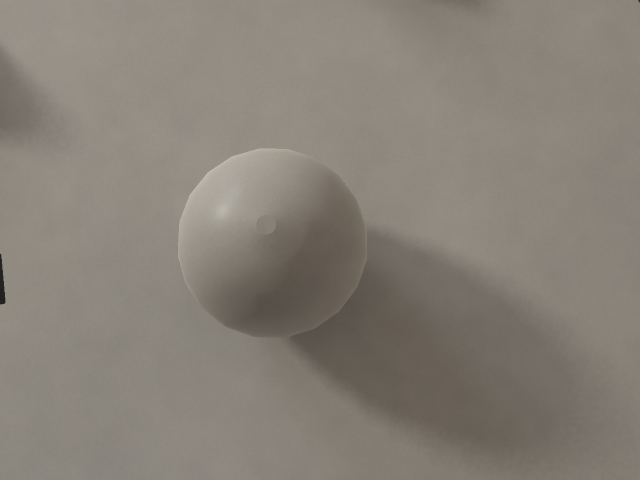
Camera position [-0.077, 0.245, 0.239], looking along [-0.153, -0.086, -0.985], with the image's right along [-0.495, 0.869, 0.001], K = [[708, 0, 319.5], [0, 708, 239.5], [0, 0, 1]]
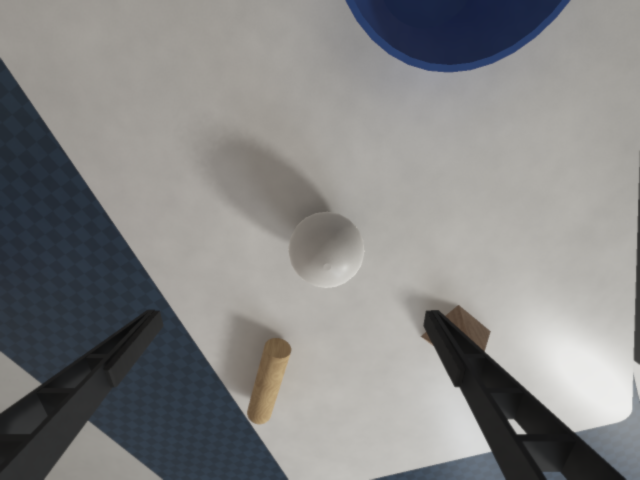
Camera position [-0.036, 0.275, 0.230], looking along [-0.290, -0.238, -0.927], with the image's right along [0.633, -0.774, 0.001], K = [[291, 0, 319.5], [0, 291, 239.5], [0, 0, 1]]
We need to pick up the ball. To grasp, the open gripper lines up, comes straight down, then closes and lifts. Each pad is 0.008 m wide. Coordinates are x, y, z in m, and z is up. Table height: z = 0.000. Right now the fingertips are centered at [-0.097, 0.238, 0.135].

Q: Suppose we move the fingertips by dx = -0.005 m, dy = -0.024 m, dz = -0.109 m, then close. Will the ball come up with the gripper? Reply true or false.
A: true

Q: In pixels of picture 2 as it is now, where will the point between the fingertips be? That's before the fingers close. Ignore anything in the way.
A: [326, 249]

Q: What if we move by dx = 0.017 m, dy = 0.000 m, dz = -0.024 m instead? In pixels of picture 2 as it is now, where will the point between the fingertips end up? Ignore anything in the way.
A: [320, 260]

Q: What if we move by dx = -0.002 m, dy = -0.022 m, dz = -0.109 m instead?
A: [326, 245]

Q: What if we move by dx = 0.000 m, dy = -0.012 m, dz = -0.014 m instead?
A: [317, 313]

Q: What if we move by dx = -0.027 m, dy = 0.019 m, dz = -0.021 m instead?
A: [229, 305]

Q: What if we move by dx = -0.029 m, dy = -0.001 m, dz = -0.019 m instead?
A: [261, 333]

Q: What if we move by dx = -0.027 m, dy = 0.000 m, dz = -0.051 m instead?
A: [272, 292]

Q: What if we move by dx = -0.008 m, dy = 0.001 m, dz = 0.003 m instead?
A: [277, 334]

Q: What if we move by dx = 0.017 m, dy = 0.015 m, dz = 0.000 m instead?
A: [287, 266]
